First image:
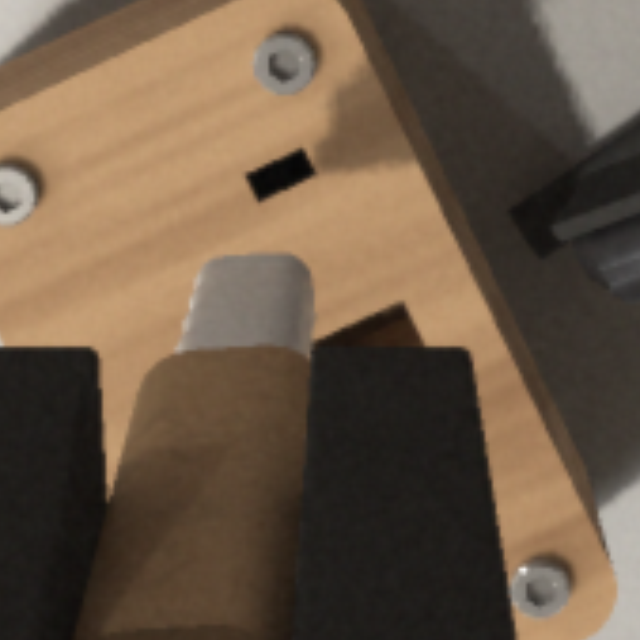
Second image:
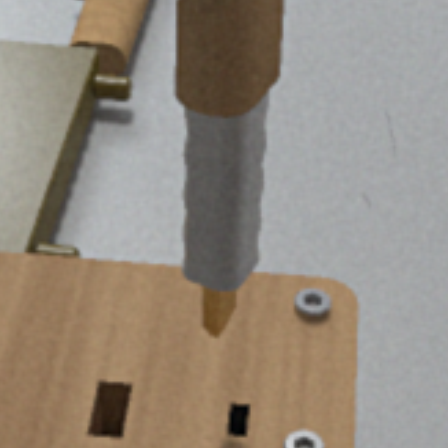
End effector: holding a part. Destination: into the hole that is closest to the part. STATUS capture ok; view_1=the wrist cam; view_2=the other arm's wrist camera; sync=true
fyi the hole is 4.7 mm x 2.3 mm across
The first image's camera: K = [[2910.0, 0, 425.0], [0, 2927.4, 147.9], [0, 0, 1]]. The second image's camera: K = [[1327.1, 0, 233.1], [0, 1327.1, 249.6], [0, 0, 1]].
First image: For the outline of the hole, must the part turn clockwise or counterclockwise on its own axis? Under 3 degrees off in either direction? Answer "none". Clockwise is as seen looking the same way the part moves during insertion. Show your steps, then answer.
Across its tip, its midline runs from [249, 263] to [277, 261]
Matched to the hole, that would run from [250, 268] to [275, 256]
So it's rolled about 21° clockwise
Answer: Counterclockwise

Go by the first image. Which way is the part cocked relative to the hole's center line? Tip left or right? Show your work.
Tip at [263, 262]
50 mm back along its center line: [210, 527]
If it were straight, that would be at [245, 517]
The difference has a component of 35.0 px left
At about 19.35 px/mm, that's 35.0 / 19.35 = 1.8 mm
Its rear end leans asin(1.8 / 50) = 2° that way, so its tip points right
Answer: Right

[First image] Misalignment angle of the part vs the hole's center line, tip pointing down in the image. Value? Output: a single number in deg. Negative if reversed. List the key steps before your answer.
Tip at [263, 262]
50 mm back along its center line: [210, 527]
If it were straight, that would be at [245, 517]
The difference has a component of 9.9 px down in the image
At about 18.37 px/mm, that's 9.9 / 18.37 = 0.5 mm
Its rear end leans asin(0.5 / 50) = 1° that way, so its tip points up in the image
Answer: -1

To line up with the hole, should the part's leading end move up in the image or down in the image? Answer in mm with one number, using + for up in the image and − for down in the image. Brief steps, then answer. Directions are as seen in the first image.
Tip at [263, 262], hole at [280, 175]
Gap along the axis ≈ 11.1 mm
Pushed straight in, it lands at [265, 221]
Its miss has a component of 46.8 px down in the image
Scale that way ≈ 13.54 px/mm
Offset = 46.8 / 13.54 = 3.5 mm
Answer: 3.5

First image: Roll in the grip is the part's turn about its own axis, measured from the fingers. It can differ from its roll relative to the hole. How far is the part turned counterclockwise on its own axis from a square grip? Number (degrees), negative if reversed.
4
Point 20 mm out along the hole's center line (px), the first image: [276, 246]
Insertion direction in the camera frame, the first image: [-0.04, -0.22, 0.97]
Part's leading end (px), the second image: [218, 331]
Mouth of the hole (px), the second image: [238, 419]
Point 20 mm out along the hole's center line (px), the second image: [244, 290]
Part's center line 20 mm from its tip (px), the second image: [224, 181]
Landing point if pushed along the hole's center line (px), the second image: [216, 400]
